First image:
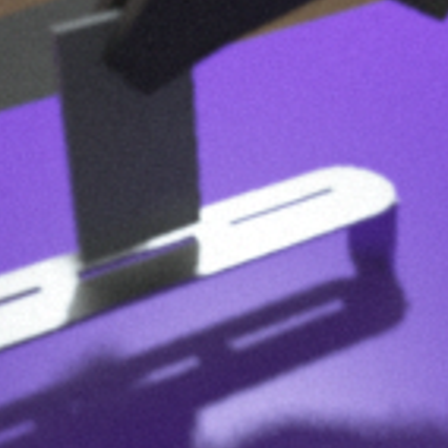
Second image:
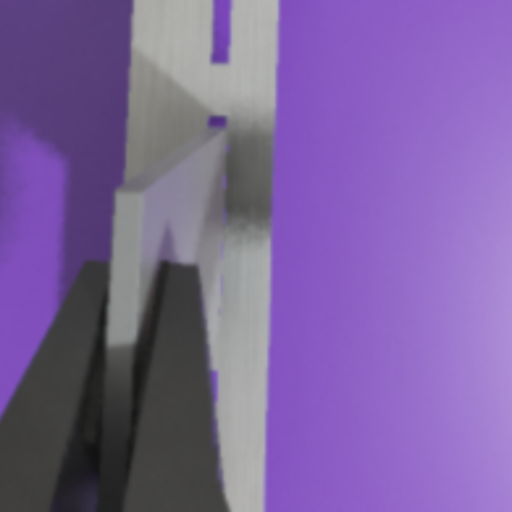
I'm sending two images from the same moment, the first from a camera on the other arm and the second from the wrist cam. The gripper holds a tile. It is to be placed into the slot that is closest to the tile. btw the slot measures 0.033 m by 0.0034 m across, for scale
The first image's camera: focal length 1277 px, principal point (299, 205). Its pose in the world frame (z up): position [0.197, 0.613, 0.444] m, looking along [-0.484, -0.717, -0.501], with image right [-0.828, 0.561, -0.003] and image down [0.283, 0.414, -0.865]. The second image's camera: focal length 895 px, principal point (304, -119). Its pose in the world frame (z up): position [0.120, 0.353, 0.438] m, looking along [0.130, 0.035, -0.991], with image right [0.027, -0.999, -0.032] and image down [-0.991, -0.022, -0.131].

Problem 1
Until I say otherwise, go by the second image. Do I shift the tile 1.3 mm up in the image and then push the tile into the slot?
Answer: Yes. It's already straight, so go ahead.
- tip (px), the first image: (142, 242)
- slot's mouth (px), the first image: (138, 255)
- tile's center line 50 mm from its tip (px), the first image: (125, 55)
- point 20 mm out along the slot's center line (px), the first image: (133, 183)
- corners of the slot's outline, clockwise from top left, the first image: (73, 272), (193, 232), (200, 238), (80, 279)
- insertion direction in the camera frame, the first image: [0.00, 0.87, 0.50]
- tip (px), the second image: (214, 226)
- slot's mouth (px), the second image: (214, 213)
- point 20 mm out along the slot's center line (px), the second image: (196, 245)
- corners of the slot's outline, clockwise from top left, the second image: (208, 115), (227, 116), (220, 314), (200, 313)
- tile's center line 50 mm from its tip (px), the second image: (143, 322)
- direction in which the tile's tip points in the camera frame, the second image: [0.06, 0.16, 0.99]
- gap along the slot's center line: 3.0 mm
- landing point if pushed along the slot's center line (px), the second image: (216, 221)
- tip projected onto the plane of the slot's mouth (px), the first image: (142, 252)
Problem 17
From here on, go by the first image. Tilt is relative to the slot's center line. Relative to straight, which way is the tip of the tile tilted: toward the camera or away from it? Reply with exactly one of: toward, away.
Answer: away
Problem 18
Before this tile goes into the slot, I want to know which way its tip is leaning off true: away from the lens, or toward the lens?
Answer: Away from the lens
